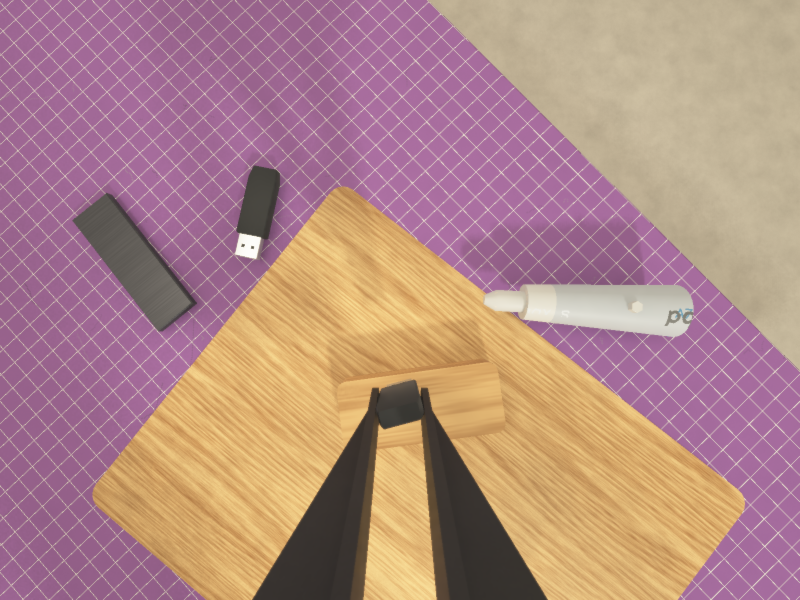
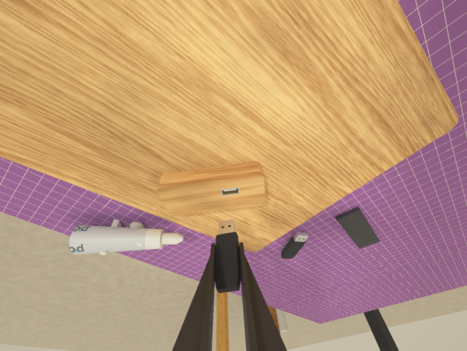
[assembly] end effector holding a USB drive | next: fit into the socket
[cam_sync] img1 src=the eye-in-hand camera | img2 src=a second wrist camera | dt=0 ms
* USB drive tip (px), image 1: (400, 386)
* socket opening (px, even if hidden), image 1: (393, 418)
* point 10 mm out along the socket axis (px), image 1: (393, 424)
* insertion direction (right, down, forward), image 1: [0.02, 0.04, 1.00]
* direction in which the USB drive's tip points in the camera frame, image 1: [0.00, 0.05, 1.00]
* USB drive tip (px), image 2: (226, 222)
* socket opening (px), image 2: (230, 191)
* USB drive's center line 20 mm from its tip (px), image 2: (227, 245)
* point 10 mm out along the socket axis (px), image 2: (230, 201)
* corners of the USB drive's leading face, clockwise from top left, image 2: (218, 221), (233, 219), (235, 222), (220, 225)
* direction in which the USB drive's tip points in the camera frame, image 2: [-0.04, -0.67, 0.74]
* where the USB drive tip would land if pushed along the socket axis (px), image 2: (226, 207)
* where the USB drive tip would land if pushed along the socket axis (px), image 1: (400, 380)
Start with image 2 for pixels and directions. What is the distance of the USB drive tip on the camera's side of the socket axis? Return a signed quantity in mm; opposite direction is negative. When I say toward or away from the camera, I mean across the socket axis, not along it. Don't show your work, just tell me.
-18
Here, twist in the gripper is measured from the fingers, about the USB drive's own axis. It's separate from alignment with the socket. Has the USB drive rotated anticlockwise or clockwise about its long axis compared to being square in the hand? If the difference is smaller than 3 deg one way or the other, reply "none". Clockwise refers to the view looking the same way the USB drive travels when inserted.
anticlockwise
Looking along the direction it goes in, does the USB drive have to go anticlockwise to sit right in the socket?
No
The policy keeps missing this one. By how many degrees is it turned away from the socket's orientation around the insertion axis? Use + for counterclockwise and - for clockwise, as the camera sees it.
6.9°
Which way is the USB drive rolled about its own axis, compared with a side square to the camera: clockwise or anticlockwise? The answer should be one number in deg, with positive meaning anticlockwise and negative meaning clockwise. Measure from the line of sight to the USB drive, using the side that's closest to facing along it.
+14.9
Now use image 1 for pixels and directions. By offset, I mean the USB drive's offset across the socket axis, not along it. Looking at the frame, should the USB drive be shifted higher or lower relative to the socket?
Lower
